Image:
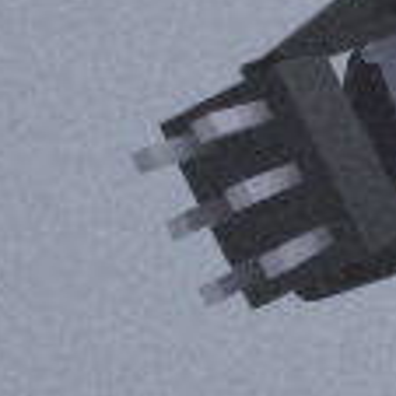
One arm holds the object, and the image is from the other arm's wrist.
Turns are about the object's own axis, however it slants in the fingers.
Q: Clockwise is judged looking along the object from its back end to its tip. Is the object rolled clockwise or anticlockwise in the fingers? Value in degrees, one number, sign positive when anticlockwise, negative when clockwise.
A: -7

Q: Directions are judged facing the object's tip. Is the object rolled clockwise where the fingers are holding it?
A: No
